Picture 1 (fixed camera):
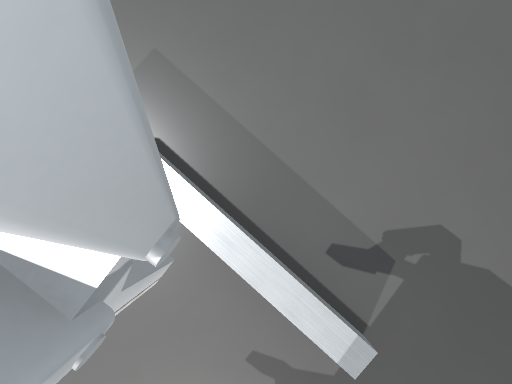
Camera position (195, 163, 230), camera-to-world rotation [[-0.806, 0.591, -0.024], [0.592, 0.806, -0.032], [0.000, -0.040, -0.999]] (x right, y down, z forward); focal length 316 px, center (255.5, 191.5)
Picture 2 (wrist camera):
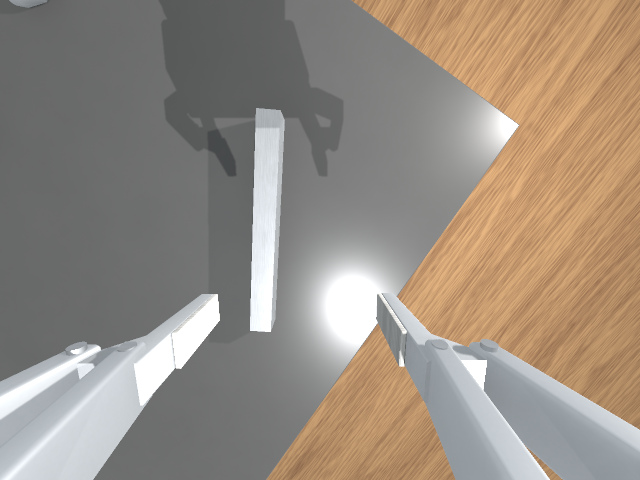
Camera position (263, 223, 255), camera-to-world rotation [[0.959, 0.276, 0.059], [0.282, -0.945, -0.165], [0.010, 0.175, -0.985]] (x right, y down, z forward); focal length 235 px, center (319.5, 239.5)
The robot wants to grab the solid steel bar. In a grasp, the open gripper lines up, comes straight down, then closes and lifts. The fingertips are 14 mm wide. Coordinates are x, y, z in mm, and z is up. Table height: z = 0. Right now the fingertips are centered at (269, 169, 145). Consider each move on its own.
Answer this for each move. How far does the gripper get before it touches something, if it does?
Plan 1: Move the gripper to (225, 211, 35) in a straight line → All the way
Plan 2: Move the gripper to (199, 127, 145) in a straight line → All the way
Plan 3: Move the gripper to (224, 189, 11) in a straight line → All the way
